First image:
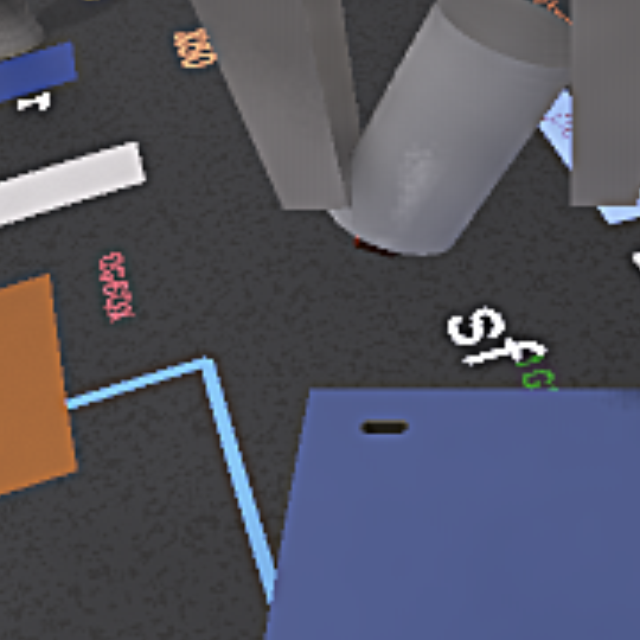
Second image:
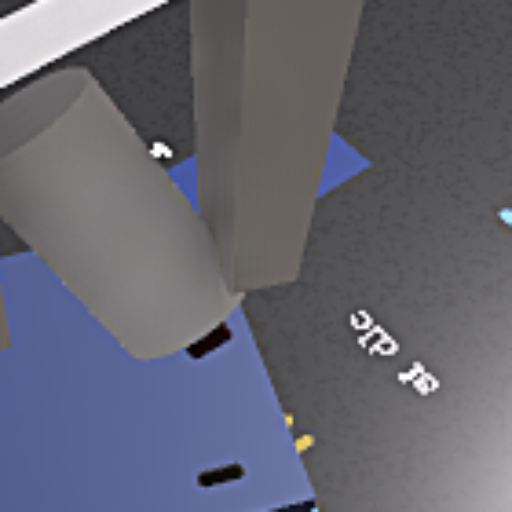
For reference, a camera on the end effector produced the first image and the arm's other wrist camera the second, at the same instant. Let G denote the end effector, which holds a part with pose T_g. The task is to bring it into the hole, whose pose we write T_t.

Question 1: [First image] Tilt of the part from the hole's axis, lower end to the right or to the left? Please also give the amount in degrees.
left, 23 degrees
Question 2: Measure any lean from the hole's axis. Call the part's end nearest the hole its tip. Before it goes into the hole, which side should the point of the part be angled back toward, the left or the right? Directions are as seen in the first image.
It should be angled back toward the right.
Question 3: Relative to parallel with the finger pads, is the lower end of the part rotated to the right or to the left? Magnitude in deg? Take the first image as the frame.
left, 27 degrees
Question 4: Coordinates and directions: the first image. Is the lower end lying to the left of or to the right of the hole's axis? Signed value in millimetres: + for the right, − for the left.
2
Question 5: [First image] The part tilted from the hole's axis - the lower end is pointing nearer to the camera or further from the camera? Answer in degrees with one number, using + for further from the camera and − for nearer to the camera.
20
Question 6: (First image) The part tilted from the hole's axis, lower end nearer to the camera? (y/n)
no
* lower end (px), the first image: (374, 249)
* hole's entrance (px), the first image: (384, 426)
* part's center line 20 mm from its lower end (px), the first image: (442, 139)
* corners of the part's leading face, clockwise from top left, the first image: (353, 239), (396, 251), (395, 259), (352, 247)
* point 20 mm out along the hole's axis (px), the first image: (365, 309)
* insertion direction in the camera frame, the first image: [0.00, 0.65, 0.76]
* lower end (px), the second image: (213, 346)
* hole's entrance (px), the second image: (221, 475)
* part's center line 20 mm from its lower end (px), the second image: (117, 232)
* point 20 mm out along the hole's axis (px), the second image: (229, 393)
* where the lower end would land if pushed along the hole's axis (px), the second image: (202, 474)
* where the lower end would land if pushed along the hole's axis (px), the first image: (401, 430)
